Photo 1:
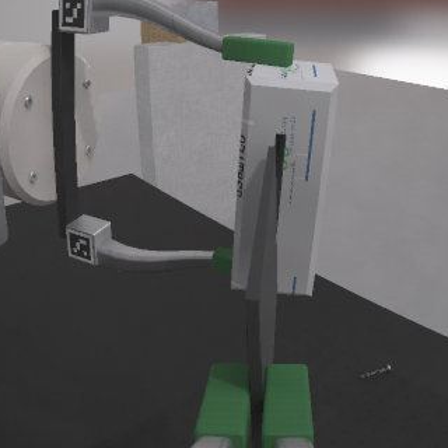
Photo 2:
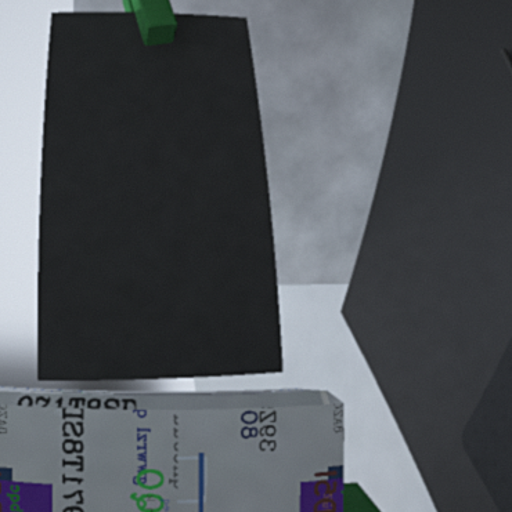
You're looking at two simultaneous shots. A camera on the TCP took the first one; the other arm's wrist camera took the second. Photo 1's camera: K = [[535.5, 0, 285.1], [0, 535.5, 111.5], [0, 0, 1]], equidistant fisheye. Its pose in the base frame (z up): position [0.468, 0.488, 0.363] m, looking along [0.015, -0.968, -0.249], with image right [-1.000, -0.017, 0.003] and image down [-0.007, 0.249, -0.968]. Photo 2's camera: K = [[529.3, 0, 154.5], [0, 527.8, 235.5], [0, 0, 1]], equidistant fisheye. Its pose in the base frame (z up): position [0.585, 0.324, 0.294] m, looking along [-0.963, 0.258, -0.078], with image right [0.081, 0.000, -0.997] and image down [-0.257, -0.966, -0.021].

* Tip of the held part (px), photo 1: (273, 218)
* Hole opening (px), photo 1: (274, 206)
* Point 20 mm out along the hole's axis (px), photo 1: (271, 233)
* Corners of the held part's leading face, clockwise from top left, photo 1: (268, 146), (275, 146), (277, 283), (270, 283)
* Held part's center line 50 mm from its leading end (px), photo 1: (266, 297)
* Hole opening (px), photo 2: (148, 393)
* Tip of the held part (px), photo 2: (162, 378)
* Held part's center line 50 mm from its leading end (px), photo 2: (155, 154)
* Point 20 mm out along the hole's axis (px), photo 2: (148, 299)
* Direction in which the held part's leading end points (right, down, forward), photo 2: [0.03, 0.97, -0.26]
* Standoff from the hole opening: 0.3 cm
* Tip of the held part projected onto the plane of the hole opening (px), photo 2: (162, 393)
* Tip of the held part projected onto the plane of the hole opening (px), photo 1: (273, 214)

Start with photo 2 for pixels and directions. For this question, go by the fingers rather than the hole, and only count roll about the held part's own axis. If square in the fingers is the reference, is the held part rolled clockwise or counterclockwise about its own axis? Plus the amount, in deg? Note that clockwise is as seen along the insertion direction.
0°

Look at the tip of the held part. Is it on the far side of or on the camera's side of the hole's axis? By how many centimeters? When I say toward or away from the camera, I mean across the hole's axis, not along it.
0.0 cm

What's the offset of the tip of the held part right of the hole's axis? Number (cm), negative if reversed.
0.3

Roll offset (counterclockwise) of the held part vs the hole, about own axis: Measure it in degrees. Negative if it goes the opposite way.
6

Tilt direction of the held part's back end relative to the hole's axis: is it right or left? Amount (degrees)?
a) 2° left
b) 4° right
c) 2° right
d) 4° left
a

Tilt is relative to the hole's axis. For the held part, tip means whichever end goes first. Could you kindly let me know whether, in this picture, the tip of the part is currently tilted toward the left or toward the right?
The tip is tilted toward the right.
